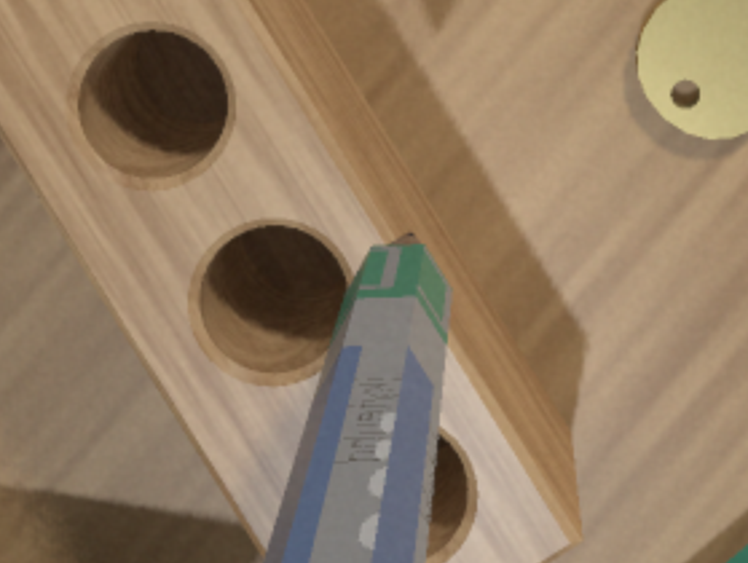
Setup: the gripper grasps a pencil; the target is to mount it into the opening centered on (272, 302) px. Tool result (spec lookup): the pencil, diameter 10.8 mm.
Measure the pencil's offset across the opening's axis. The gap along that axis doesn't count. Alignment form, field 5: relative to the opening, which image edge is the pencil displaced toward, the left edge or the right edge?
Right edge
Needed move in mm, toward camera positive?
-13.3 mm
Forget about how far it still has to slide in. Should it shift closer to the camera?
No
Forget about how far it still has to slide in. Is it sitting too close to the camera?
Yes
